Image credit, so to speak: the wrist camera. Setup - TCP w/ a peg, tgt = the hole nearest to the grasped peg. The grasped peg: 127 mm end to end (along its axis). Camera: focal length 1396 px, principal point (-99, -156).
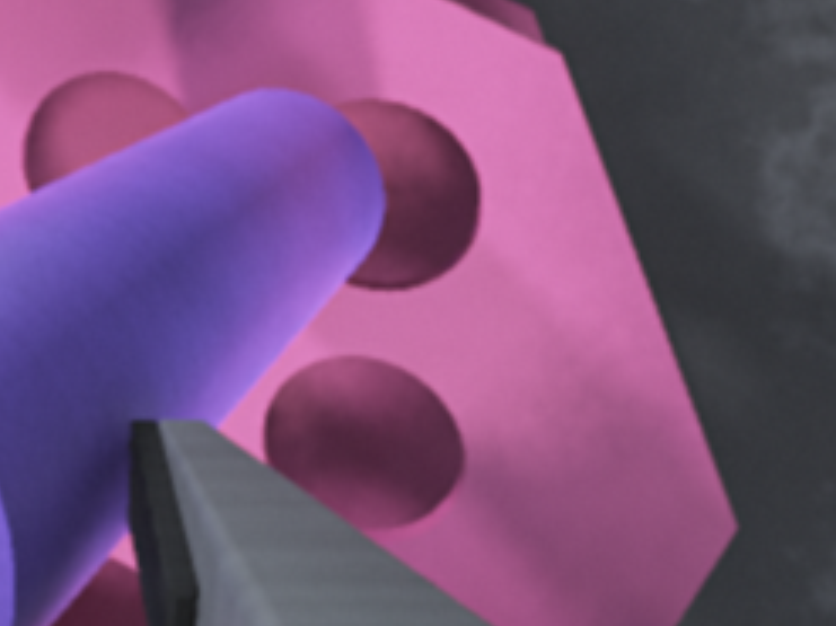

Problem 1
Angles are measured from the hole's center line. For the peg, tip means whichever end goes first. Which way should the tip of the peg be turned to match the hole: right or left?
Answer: Left

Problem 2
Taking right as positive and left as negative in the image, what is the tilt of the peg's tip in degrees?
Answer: 11°

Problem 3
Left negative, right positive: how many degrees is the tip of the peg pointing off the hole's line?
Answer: 11°

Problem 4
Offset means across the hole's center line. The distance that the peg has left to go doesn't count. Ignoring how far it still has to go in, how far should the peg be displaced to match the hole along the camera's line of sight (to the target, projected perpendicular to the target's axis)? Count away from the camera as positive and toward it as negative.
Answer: +1.5 mm

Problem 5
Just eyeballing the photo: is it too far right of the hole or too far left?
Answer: It's too far left.

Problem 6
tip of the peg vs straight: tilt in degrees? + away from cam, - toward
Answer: +5°

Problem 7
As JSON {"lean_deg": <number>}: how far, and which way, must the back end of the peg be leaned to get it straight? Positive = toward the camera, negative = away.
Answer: {"lean_deg": -5}
